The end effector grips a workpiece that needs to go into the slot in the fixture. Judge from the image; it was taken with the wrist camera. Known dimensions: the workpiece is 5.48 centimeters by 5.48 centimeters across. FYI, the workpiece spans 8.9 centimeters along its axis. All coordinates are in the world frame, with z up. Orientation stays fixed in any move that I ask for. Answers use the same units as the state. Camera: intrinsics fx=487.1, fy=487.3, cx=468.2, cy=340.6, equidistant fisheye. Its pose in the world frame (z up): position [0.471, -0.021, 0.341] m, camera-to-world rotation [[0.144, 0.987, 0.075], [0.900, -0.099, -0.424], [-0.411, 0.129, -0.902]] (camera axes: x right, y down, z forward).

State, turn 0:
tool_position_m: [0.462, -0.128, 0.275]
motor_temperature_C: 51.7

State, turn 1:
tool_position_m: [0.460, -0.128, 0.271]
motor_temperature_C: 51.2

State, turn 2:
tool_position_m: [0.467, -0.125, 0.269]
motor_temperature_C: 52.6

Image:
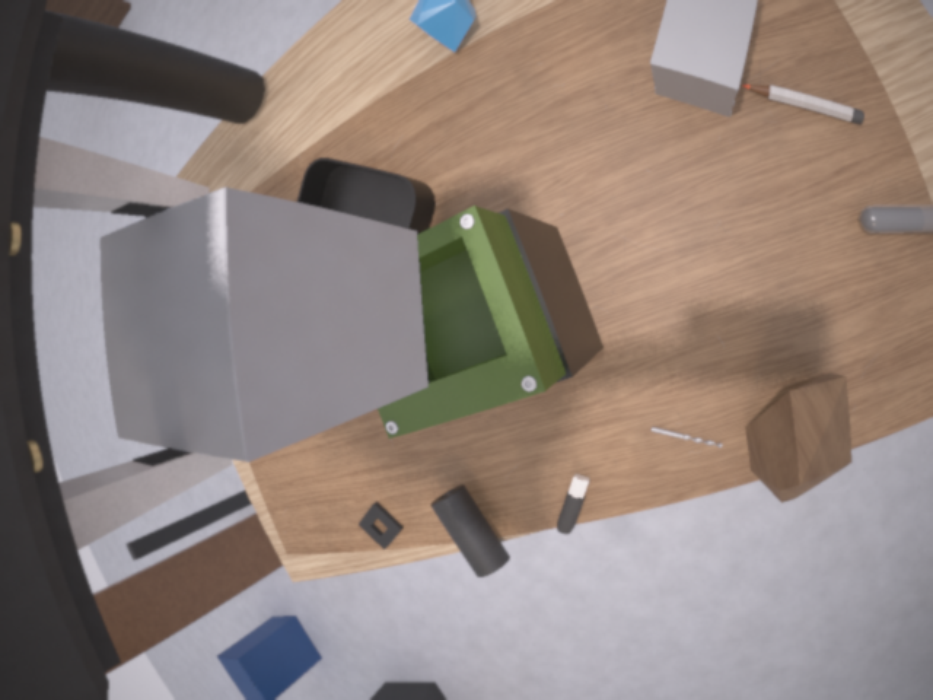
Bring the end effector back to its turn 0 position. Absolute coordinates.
[0.462, -0.128, 0.275]
